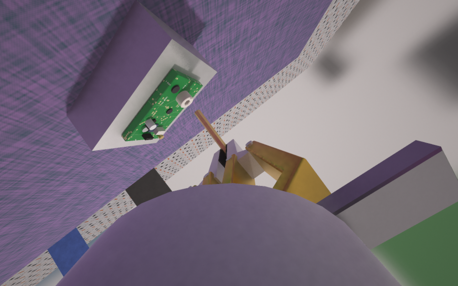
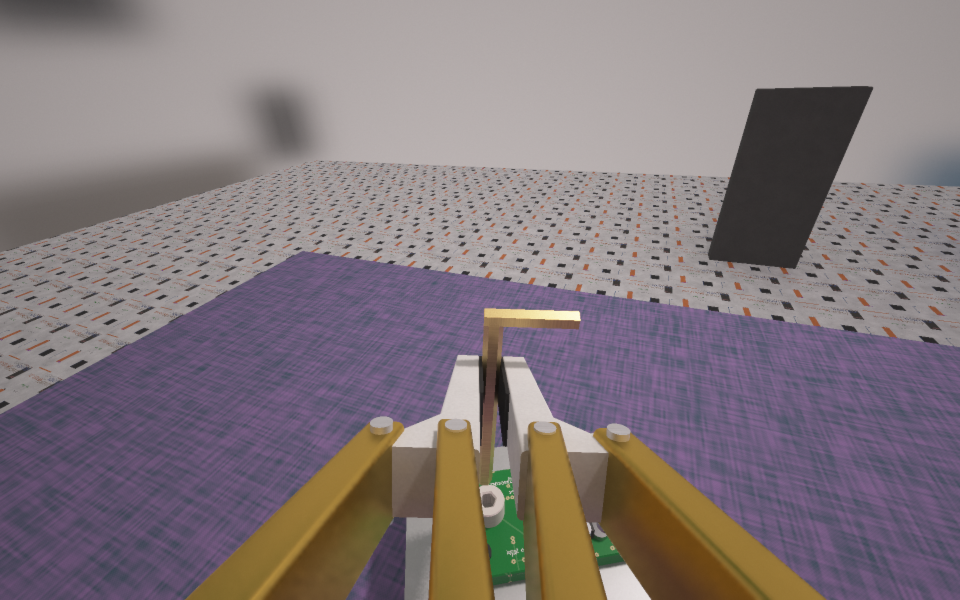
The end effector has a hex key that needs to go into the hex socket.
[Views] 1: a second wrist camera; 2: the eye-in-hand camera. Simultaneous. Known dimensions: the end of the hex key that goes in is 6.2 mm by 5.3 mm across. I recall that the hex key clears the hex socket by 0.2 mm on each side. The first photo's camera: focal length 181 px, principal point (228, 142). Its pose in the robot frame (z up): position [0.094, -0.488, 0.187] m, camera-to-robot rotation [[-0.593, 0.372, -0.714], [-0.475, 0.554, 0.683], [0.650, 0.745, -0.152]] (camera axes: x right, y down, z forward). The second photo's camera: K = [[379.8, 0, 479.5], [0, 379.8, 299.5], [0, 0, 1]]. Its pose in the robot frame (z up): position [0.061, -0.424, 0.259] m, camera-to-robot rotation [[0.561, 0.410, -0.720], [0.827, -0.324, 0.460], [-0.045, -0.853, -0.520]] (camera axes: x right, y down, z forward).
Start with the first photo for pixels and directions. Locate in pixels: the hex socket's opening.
(187, 102)

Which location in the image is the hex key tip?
(196, 111)

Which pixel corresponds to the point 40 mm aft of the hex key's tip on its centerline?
(223, 146)

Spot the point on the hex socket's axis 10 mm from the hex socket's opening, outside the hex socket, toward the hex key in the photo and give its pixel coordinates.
(194, 110)

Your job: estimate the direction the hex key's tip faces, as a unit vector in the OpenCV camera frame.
[-0.60, -0.79, 0.06]

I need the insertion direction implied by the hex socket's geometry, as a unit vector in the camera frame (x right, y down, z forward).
[-0.65, -0.74, 0.15]

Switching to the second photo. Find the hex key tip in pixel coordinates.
(484, 479)

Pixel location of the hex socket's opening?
(487, 499)

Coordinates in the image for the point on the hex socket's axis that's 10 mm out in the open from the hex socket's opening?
(486, 484)

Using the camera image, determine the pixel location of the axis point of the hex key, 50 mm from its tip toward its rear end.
(490, 377)

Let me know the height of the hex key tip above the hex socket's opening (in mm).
11.7 mm

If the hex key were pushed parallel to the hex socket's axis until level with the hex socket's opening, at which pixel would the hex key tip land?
(485, 497)

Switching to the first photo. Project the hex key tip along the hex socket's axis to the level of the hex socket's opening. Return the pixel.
(188, 102)

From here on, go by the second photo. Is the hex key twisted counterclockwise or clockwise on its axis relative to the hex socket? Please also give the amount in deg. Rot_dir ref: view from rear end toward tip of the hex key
Clockwise, 8.1 deg

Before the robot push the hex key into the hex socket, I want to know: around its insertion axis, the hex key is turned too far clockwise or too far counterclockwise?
Too far clockwise

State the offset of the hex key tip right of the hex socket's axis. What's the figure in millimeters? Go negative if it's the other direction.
-0.9

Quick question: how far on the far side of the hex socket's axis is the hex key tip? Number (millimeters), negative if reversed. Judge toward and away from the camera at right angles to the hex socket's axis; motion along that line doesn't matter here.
1.0

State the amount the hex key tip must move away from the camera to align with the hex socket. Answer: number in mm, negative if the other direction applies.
-1.0

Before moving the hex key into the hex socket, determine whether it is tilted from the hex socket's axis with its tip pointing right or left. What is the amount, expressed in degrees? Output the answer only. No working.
Left, 4.9 deg

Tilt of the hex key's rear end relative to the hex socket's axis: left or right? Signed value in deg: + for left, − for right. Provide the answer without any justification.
-4.9

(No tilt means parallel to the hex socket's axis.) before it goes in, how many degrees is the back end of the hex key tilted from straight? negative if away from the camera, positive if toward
-4.4°
